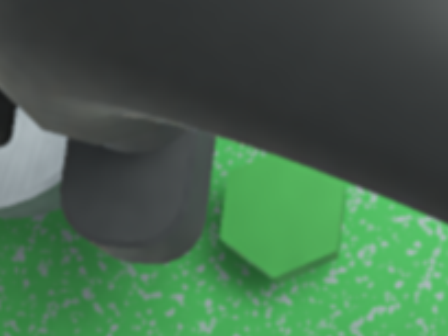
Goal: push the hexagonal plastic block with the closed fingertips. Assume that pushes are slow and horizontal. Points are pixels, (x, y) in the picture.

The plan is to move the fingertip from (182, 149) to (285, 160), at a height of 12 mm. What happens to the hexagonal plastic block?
It slides, and turns clockwise by about 35° (seen from above).
